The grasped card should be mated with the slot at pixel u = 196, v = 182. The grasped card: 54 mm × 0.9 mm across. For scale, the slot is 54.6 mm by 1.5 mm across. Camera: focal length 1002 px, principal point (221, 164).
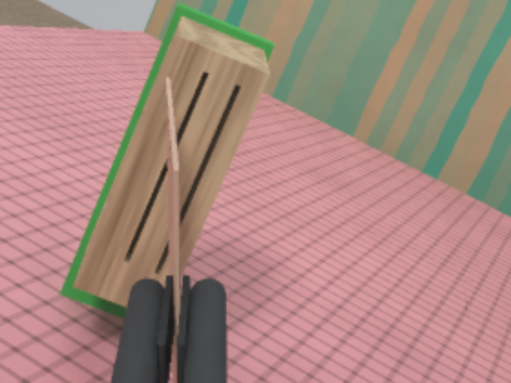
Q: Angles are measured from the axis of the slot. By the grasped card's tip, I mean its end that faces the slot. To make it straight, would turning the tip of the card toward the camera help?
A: Yes
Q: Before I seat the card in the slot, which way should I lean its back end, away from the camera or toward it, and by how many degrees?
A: Away from the camera, by 2.0 degrees.
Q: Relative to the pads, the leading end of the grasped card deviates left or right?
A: left
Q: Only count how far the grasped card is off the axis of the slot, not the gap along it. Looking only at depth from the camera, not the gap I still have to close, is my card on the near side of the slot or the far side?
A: It's on the near side.
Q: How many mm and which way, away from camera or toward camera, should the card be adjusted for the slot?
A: 1 mm away from the camera.
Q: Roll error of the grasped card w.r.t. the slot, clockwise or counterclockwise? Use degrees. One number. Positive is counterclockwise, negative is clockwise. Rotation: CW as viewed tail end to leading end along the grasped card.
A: 22.9
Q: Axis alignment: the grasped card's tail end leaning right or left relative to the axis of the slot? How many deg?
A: right, 3.5°
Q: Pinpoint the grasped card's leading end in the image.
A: (169, 186)
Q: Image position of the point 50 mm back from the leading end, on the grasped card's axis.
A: (173, 255)
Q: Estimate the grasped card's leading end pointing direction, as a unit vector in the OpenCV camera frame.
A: [-0.07, -0.25, 0.97]
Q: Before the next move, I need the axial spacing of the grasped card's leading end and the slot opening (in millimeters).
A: 10 mm
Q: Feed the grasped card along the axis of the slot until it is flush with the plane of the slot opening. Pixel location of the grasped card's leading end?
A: (171, 174)
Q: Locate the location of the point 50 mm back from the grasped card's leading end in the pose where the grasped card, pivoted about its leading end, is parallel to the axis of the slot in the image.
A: (157, 262)
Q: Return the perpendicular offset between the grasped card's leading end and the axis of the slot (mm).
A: 7 mm
